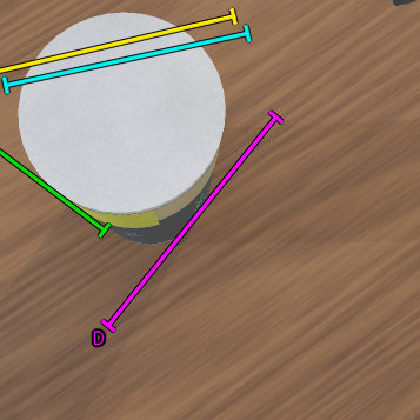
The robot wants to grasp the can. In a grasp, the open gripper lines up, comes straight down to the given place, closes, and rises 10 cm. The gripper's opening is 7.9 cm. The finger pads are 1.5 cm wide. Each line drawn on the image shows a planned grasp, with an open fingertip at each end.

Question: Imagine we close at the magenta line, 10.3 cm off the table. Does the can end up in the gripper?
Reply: No.
